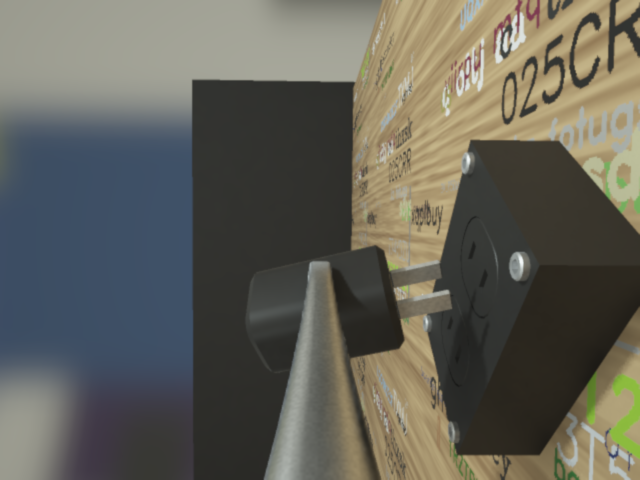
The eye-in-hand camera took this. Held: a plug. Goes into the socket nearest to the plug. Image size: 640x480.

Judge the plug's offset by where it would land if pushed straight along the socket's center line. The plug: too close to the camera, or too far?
Too close
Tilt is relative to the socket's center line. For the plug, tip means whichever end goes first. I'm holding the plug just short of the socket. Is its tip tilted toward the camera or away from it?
Toward the camera.
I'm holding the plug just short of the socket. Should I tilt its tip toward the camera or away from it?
Away from the camera.
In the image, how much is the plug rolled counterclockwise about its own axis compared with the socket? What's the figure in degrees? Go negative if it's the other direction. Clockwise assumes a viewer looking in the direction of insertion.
1
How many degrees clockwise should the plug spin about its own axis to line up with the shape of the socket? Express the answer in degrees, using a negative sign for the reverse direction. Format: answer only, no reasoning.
1
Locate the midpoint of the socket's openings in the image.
(477, 266)
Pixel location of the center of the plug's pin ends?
(446, 283)
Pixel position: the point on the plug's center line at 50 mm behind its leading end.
(282, 318)
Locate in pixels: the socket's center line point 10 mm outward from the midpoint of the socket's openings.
(444, 266)
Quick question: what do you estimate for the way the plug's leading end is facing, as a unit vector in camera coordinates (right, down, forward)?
[0.96, -0.23, -0.15]
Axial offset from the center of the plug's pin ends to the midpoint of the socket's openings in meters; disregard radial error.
0.0114 m
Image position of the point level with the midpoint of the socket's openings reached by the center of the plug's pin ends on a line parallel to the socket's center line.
(485, 283)
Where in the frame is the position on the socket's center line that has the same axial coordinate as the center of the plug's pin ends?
(439, 266)
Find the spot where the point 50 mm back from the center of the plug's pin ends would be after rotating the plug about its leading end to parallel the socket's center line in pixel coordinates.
(273, 282)
